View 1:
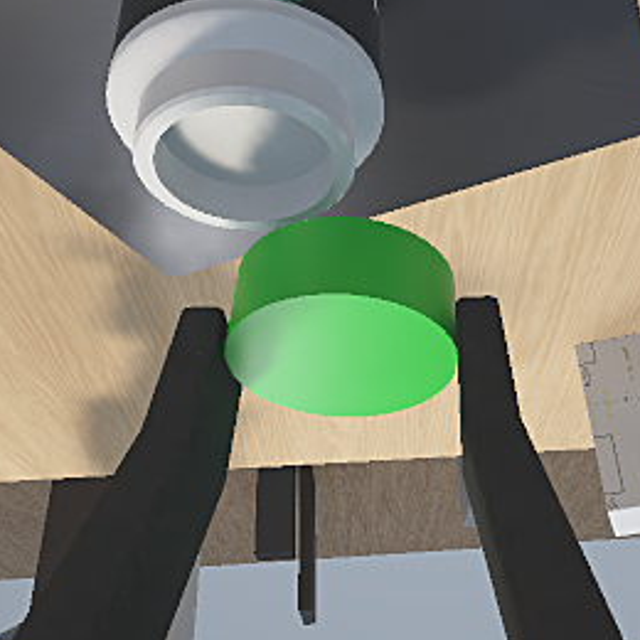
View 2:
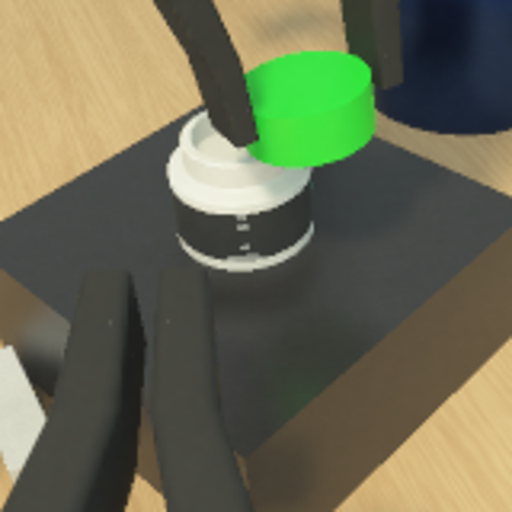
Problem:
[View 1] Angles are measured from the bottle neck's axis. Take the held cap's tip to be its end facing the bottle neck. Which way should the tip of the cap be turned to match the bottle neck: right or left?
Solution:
Left
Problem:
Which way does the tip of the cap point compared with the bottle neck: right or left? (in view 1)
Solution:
Right
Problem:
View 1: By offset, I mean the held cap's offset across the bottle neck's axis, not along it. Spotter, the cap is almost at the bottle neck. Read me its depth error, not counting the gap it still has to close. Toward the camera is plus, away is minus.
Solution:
-22.4 mm
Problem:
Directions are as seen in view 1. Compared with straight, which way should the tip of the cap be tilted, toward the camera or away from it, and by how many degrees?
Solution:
Toward the camera, 5°
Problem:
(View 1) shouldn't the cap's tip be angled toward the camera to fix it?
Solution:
yes
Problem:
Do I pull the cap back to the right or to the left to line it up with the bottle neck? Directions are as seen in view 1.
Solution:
left
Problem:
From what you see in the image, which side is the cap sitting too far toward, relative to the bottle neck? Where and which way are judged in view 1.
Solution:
The right
